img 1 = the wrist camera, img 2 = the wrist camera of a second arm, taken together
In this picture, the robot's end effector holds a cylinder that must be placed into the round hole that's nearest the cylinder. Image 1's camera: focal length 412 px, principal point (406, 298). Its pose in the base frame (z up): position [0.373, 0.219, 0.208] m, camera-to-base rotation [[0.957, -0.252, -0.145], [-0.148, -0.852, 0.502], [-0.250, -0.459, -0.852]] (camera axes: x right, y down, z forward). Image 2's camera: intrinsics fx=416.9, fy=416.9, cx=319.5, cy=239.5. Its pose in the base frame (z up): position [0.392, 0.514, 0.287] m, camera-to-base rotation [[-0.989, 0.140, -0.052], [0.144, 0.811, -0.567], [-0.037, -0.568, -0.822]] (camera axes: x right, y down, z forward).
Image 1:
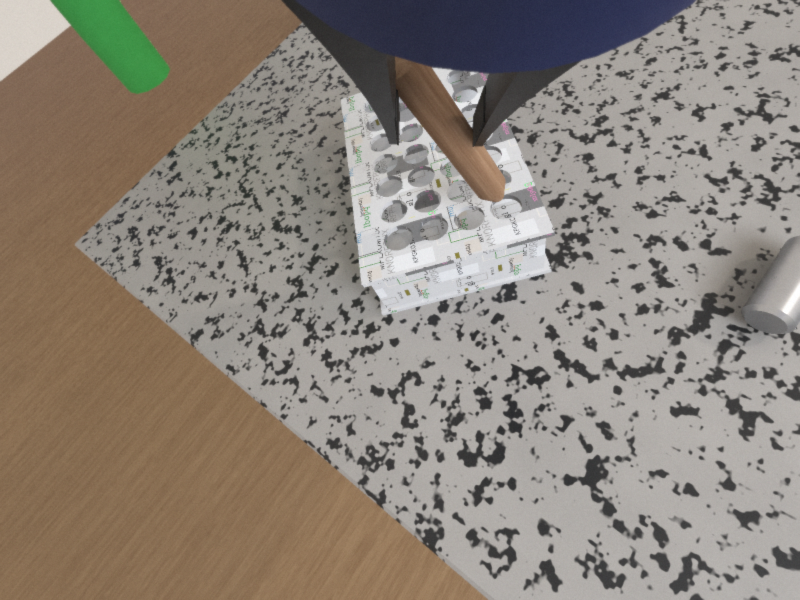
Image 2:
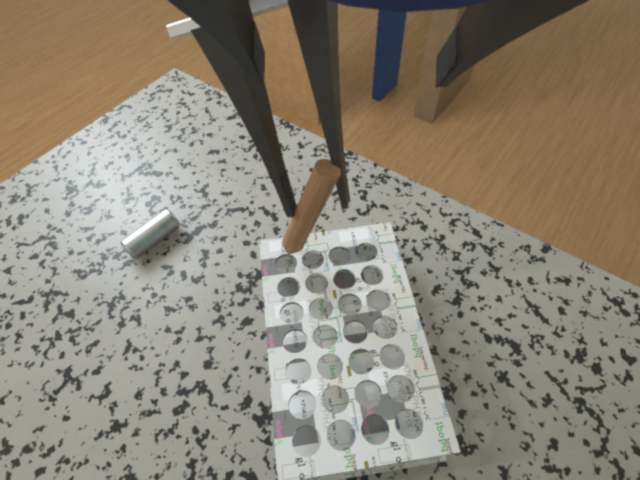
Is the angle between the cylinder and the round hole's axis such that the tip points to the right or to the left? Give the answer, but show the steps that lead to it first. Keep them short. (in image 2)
Tip at (289, 250)
50 mm back along its center line: (310, 205)
If it were straight, that would be at (281, 203)
The difference has a component of 28.8 px to the right
At about 1.7 px/mm, that's 28.8 / 1.7 = 16.9 mm
Its upper end leans asin(16.9 / 50) = 20° that way, so its tip points to the left
Answer: Left
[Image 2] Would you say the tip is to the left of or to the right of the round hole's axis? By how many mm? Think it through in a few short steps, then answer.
Tip at (289, 250), round hole at (285, 263)
Gap along the axis ≈ 12.0 mm
Pushed straight in, it lands at (291, 259)
Its miss has a component of 5.8 px to the right
Scale that way ≈ 1.42 px/mm
Offset = 5.8 / 1.42 = 4.1 mm
Answer: Right, 4.1 mm
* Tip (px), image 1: (498, 197)
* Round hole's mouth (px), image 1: (506, 207)
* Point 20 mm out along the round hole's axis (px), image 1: (504, 179)
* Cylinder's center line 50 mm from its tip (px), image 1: (447, 126)
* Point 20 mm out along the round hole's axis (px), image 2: (282, 247)
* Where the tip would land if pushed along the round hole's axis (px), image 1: (499, 212)
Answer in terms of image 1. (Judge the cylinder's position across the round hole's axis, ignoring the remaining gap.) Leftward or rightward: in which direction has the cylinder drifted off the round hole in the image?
Leftward
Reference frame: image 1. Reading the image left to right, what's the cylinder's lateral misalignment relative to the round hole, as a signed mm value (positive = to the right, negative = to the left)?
-3.4 mm
